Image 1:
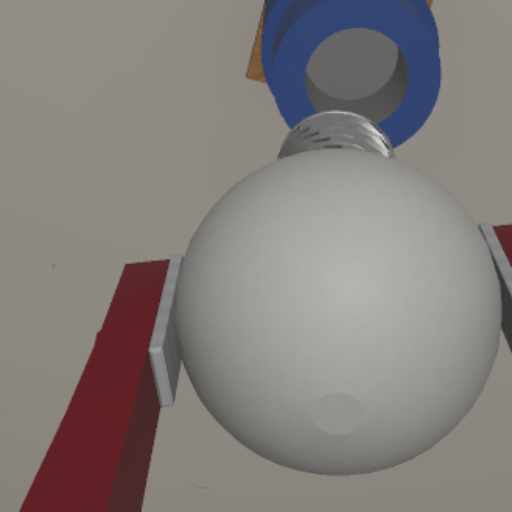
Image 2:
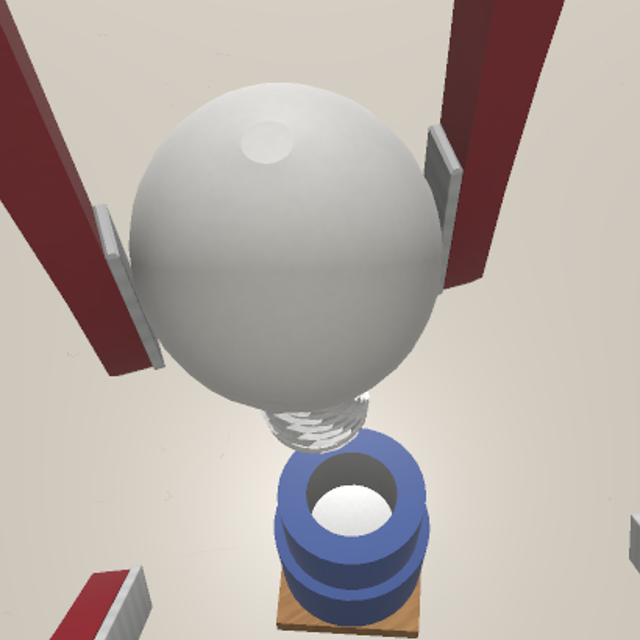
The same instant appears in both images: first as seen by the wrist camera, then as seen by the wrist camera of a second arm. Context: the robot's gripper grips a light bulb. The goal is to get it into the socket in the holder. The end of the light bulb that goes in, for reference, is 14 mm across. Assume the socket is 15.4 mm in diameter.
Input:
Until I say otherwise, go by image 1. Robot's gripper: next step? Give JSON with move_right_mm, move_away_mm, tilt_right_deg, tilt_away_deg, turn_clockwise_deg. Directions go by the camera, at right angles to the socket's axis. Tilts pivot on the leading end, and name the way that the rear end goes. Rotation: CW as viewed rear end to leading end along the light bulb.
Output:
{"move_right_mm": 4.7, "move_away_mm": 0.5, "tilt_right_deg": 3, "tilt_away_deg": -2, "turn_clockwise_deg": 0}
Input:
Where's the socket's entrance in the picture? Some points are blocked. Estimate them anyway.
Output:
[356, 79]
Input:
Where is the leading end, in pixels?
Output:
[336, 162]
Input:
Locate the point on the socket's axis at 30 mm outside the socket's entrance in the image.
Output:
[375, 151]
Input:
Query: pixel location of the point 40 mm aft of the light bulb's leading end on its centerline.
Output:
[337, 373]
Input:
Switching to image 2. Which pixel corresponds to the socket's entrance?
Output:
[351, 493]
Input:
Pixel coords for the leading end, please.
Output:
[316, 406]
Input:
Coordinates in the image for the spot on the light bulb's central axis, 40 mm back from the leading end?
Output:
[275, 188]
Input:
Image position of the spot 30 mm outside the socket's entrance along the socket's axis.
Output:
[351, 404]
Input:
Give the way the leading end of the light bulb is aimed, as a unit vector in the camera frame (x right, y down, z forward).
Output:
[0.03, 0.30, 0.95]
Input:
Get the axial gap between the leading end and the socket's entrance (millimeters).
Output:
32 mm
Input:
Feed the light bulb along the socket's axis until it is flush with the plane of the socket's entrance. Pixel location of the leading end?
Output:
[324, 501]
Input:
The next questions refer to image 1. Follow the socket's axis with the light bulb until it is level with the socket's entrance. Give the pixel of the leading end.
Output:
[324, 82]
